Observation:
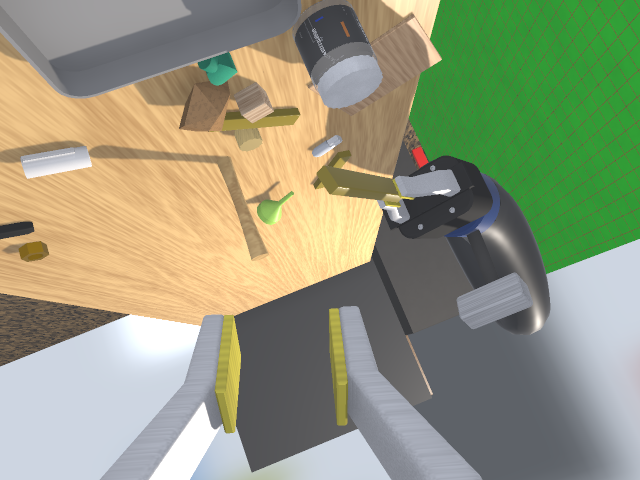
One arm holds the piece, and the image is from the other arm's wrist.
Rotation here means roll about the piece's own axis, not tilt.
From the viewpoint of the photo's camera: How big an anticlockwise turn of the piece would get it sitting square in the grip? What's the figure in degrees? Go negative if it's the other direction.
-12.0
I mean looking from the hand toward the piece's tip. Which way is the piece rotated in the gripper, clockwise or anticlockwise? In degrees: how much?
12.0° clockwise
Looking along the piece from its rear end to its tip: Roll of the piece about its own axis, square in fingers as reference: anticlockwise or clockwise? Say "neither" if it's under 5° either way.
Clockwise
